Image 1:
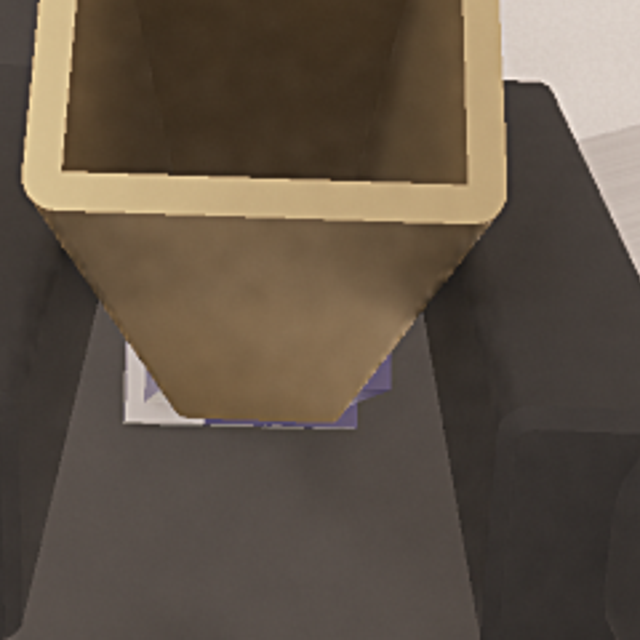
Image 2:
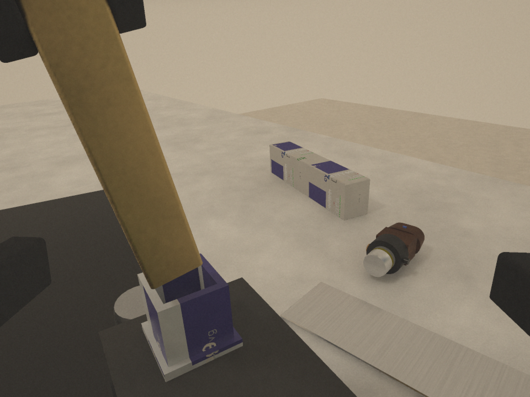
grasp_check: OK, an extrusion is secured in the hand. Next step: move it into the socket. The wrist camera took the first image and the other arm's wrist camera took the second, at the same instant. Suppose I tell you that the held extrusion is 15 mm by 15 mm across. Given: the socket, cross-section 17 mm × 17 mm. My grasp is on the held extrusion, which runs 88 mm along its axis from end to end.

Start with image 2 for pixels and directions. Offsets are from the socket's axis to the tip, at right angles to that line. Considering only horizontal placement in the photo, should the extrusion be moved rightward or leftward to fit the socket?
It should be moved rightward.
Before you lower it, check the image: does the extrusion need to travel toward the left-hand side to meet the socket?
No
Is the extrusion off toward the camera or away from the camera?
toward the camera
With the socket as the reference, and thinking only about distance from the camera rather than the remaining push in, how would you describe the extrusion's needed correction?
Further from the camera
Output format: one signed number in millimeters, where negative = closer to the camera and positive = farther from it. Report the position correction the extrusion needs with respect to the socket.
9
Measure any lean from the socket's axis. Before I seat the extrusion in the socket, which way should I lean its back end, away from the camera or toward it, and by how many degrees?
Away from the camera, by 3 degrees.
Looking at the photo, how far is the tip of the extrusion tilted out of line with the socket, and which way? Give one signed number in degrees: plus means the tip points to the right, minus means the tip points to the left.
10°
